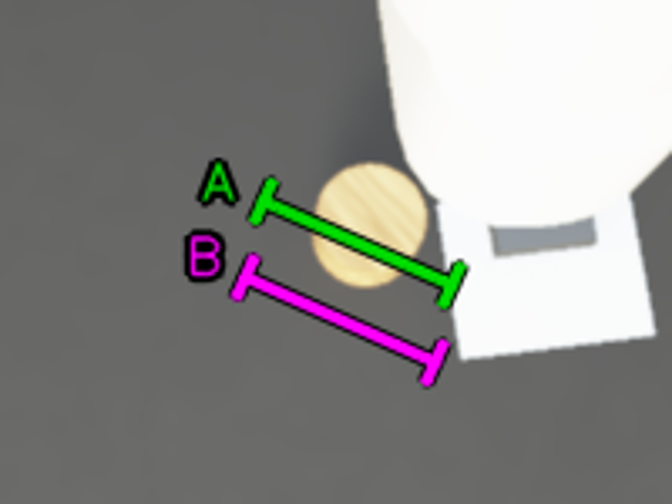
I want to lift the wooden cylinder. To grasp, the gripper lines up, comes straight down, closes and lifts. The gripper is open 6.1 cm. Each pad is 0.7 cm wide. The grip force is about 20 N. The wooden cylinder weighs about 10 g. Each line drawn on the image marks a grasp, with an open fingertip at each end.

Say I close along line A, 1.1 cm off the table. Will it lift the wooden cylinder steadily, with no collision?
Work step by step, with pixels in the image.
Open fingertips: (263, 201) and (451, 285)
Way in: clear.
The fingers overlap it by 1.1 cm from their tips.
Width at the pads: 3.0 cm
Once gripped, the pads press on it about 5° from head-on.
Weight: about 10 g
Center of mass: (368, 226), 0.6 cm horizontally from the middle of where it's gripped
The pads can hold that.
Answer: Yes
